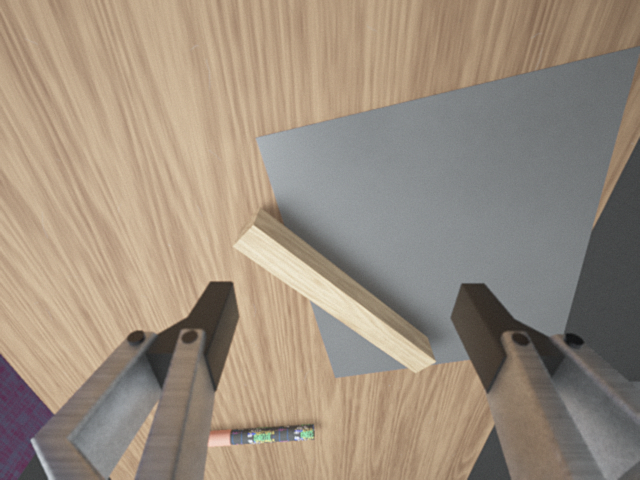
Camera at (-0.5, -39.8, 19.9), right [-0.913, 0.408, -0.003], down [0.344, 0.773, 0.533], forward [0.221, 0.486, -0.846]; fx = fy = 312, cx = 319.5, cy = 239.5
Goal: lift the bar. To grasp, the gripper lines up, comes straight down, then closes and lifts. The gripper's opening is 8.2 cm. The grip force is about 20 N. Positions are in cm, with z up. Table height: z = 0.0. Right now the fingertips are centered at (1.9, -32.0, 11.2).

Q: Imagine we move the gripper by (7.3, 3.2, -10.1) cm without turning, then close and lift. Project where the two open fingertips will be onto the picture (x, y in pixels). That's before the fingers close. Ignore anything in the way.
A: (208, 264) and (317, 265)

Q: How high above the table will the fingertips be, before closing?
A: 1.1 cm

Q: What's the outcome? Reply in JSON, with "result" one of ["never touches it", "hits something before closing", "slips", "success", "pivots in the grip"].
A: {"result": "hits something before closing"}
